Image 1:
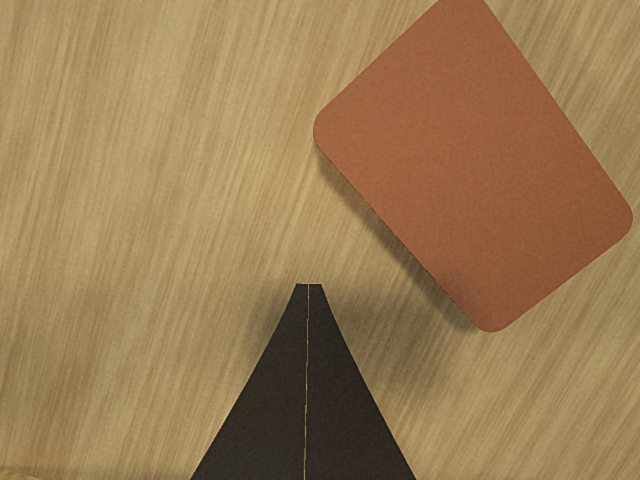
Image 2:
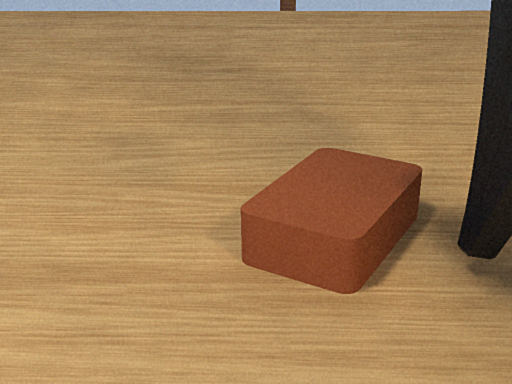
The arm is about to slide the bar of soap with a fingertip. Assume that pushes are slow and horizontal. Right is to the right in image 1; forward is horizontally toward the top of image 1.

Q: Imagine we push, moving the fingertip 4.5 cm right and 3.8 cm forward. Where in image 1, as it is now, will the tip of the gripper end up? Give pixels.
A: (439, 191)

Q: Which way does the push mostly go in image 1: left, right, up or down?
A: right

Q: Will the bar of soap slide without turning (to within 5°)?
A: Yes

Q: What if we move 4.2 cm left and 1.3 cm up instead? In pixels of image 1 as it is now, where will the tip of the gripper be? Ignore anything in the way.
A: (179, 313)

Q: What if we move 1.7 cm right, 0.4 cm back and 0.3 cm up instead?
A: (355, 311)

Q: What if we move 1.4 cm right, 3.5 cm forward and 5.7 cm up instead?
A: (374, 238)

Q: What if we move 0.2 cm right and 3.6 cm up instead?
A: (313, 347)

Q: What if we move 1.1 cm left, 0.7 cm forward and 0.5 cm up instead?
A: (275, 283)
